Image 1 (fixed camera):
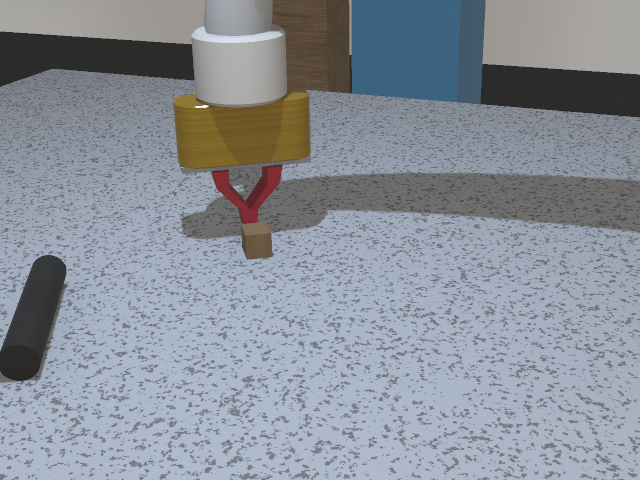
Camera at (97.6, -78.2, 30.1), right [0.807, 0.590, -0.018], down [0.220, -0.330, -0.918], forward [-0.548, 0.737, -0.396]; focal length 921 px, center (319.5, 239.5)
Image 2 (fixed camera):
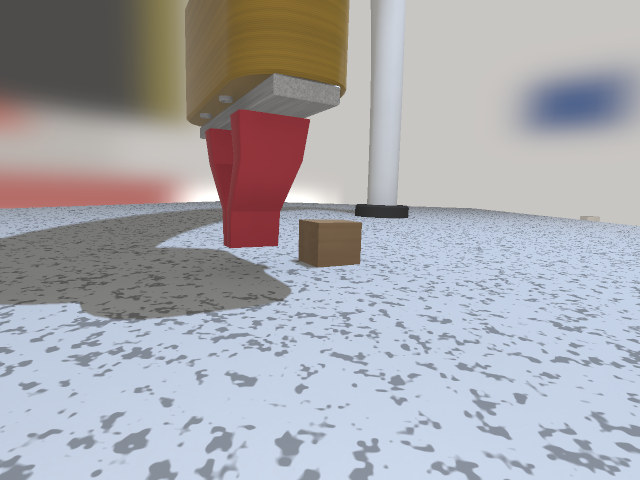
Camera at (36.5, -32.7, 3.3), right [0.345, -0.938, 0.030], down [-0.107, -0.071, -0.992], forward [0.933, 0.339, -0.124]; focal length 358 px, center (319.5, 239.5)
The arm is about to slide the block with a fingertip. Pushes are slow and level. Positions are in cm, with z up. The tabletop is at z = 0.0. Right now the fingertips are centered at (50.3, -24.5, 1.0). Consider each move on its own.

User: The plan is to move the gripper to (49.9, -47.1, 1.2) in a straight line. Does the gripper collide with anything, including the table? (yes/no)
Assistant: yes

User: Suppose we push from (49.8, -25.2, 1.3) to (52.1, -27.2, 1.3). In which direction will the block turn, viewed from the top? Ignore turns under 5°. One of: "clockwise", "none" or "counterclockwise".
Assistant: counterclockwise

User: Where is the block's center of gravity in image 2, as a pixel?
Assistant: (329, 241)

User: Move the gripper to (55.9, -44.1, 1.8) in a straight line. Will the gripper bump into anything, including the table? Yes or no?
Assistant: Yes

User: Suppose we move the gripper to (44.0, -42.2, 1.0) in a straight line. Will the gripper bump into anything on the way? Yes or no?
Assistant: Yes

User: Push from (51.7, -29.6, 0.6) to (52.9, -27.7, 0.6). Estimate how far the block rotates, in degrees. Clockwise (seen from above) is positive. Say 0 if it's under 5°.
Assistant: 0

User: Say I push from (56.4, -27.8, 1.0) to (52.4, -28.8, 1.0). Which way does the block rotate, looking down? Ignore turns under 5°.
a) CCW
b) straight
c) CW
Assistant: c

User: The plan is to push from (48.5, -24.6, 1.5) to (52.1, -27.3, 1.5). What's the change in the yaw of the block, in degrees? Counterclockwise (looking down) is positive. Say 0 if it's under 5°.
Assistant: 19
